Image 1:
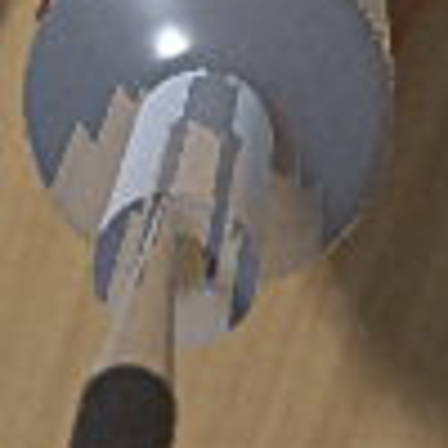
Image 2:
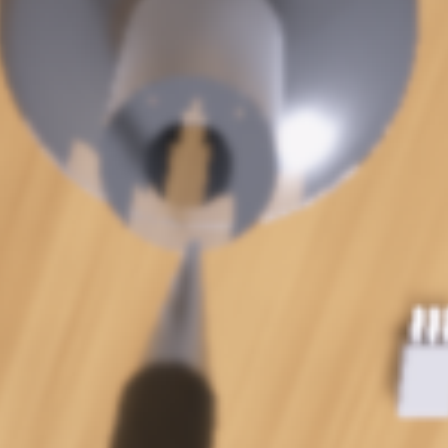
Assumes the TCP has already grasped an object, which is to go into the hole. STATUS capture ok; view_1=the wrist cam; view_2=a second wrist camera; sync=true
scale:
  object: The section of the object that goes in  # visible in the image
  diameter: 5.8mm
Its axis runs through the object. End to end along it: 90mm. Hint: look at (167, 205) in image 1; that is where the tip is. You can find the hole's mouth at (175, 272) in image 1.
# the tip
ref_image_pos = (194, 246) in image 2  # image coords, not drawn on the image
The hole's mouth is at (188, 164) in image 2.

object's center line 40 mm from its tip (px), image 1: (126, 420)
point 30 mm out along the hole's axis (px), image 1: (144, 420)
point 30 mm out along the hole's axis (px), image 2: (172, 287)
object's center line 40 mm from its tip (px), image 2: (166, 415)
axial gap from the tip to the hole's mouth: 1.1 mm
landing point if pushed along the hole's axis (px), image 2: (194, 242)
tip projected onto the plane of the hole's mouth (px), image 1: (168, 201)

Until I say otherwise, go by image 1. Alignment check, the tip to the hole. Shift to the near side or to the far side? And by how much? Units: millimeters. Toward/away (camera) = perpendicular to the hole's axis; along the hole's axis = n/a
far side, 5.8 mm

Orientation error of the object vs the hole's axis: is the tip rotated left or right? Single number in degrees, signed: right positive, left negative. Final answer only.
-1

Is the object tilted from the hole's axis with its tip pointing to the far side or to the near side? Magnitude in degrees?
near side, 2°
